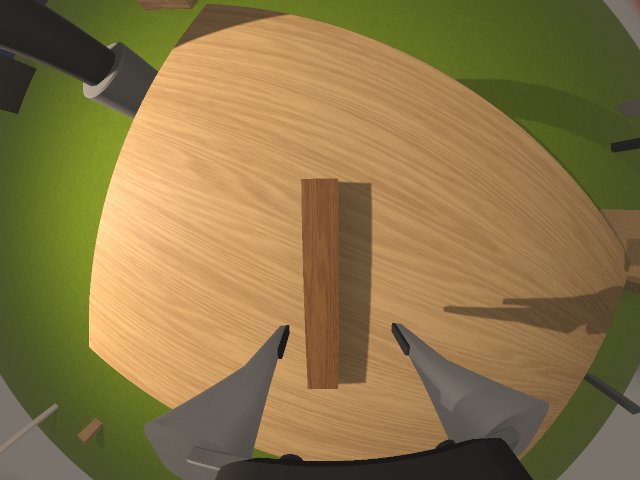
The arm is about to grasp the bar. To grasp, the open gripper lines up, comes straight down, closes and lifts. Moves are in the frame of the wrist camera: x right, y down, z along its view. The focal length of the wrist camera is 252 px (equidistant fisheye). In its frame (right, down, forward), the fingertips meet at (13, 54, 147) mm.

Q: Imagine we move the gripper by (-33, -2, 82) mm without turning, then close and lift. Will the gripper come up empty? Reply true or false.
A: true

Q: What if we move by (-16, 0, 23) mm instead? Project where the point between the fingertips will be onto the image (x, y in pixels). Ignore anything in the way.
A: (314, 318)

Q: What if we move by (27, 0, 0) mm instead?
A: (384, 327)

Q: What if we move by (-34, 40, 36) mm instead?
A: (293, 359)

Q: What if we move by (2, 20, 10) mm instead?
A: (341, 351)
